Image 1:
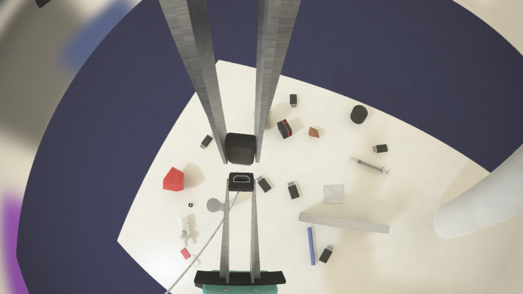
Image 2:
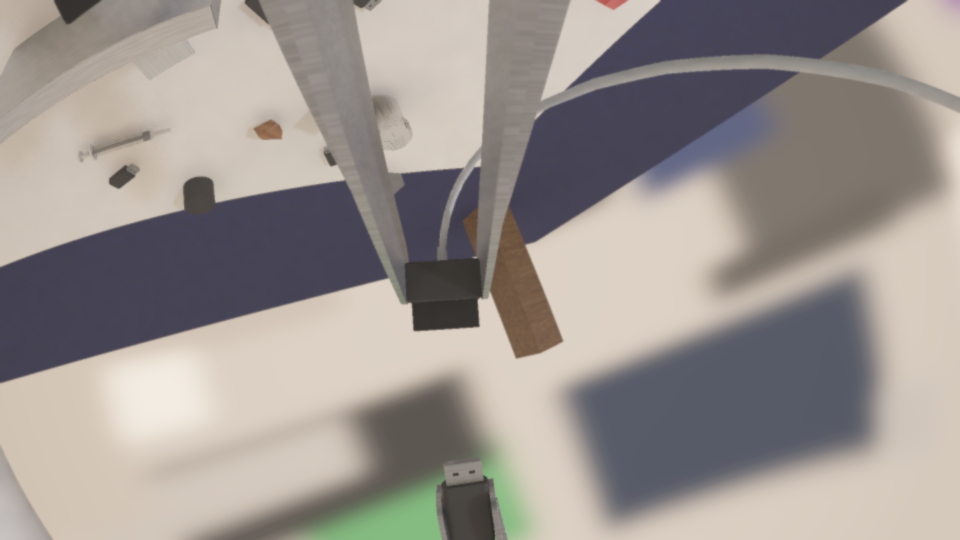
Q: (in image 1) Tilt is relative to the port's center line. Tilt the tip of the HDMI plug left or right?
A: Left
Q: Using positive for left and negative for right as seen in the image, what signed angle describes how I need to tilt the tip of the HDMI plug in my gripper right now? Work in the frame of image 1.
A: 2°
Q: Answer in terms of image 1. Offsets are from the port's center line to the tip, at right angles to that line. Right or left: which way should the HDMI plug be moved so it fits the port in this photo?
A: right
